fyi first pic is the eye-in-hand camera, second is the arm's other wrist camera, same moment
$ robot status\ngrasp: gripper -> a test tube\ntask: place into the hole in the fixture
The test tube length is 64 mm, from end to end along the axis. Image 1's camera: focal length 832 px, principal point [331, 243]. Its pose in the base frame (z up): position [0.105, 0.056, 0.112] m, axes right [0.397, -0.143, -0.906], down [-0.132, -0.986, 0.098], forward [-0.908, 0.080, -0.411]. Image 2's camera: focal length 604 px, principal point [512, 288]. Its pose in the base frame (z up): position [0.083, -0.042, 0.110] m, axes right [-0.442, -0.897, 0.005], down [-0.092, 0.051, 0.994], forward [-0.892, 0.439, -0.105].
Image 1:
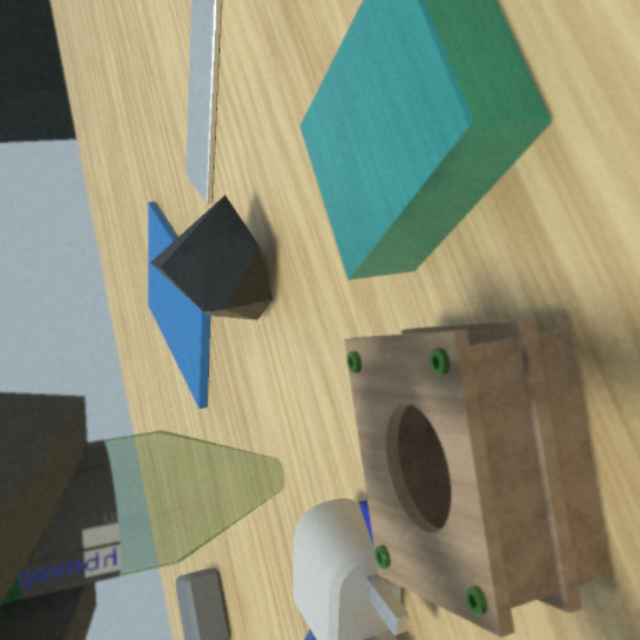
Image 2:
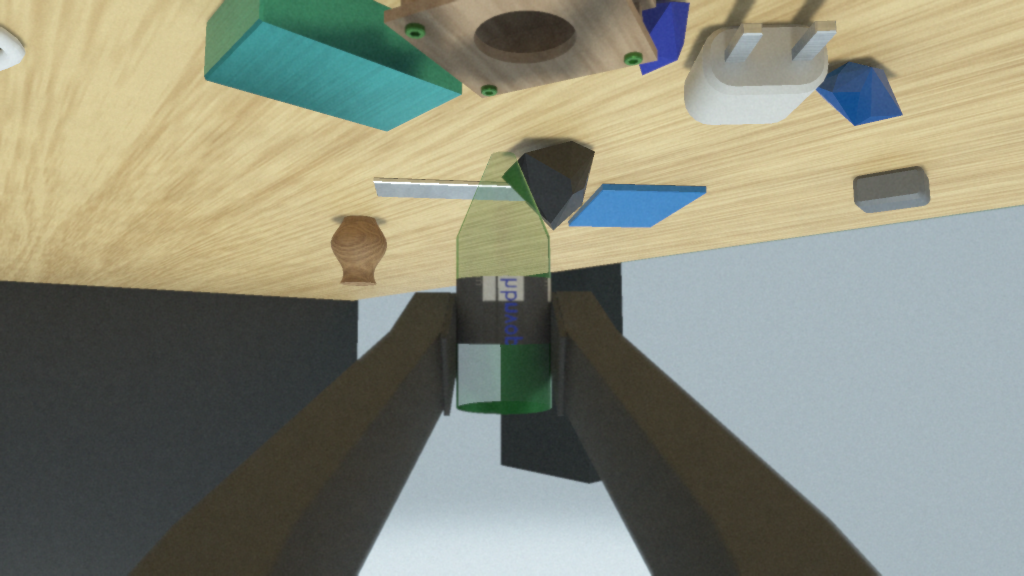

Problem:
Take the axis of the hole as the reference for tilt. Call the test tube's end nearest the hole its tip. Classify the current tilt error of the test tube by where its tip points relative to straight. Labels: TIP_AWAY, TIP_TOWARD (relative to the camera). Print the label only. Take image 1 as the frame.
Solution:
TIP_TOWARD
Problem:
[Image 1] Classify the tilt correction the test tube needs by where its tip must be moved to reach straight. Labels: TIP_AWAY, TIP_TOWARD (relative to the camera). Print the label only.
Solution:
TIP_AWAY
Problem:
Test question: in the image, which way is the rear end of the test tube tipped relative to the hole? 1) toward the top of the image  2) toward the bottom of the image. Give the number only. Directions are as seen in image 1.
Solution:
1
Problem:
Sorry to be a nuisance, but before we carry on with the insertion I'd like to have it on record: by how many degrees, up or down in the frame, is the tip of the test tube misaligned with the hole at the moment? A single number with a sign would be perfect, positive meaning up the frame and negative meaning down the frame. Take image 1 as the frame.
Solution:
-1.7°
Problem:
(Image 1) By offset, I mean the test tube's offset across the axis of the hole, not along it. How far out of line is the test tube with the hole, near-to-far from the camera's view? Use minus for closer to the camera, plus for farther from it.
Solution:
-3.4 mm
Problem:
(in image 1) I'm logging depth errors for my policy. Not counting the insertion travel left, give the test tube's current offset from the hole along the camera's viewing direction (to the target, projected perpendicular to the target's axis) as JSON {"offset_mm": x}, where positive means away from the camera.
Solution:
{"offset_mm": -3.4}
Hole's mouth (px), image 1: [416, 467]
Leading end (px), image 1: [279, 473]
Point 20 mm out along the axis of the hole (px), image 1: [330, 488]
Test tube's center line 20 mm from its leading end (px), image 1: [176, 494]
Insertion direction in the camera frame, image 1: [0.91, -0.10, 0.41]
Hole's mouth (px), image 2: [525, 39]
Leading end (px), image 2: [502, 154]
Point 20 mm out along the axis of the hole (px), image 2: [525, 113]
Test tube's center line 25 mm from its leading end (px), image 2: [503, 251]
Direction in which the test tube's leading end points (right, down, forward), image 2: [0.00, -1.00, 0.06]
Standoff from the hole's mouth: 30.9 mm
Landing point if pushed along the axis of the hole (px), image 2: [502, 39]
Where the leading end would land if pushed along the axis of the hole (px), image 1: [417, 442]
